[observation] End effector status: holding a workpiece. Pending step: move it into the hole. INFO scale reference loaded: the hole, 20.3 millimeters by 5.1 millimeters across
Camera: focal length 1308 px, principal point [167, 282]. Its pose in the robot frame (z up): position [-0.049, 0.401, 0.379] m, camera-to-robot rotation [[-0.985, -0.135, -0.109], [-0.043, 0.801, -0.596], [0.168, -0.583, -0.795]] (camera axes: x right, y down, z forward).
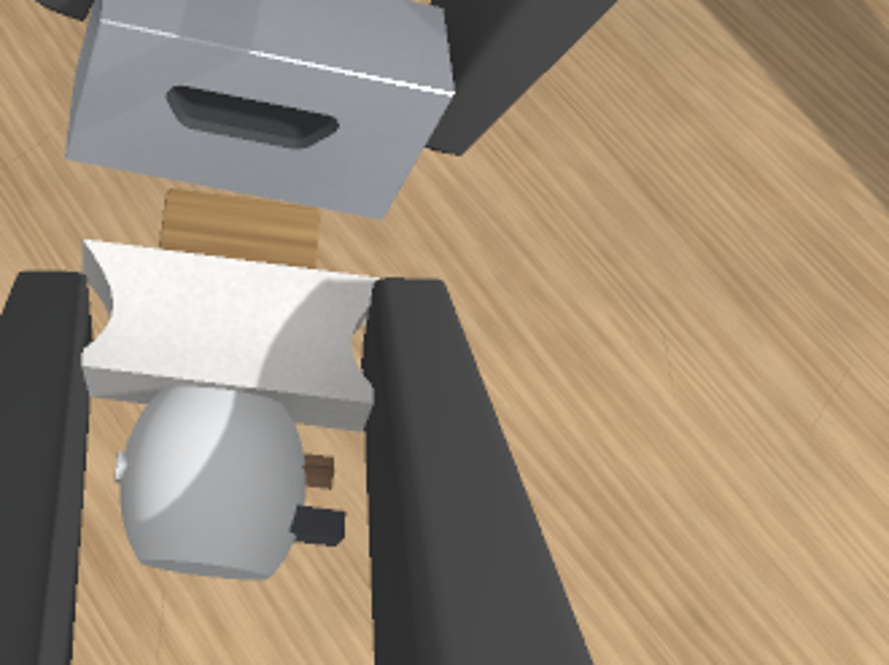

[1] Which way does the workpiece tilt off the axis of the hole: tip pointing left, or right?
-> right

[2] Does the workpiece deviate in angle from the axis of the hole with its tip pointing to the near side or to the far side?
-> near side

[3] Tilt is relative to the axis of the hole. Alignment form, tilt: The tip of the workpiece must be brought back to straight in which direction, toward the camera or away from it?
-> The tip must be brought back 16° away from the camera.

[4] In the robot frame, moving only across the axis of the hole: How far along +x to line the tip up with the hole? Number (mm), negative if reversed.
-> -0.1

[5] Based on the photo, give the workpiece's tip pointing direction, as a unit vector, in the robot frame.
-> [-0.03, -0.97, 0.25]

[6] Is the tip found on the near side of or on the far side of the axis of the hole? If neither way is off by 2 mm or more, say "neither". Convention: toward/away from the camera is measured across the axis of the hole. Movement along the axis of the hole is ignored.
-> far side

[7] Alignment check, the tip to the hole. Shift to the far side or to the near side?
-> near side

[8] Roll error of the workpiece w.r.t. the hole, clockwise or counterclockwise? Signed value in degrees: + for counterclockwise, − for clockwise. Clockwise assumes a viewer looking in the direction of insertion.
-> 9

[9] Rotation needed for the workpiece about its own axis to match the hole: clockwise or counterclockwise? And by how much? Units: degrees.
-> clockwise, 9°

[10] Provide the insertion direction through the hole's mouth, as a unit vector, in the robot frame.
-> [0.00, -1.00, -0.03]

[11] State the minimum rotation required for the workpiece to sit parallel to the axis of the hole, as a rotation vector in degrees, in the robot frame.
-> [16, 0, 2]
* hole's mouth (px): [249, 120]
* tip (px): [242, 203]
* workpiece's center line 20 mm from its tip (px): [226, 358]
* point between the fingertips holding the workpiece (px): [228, 314]
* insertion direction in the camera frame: [0.04, -0.78, 0.62]
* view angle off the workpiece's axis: 64°
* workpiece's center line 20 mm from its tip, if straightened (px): [241, 337]
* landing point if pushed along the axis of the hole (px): [242, 139]
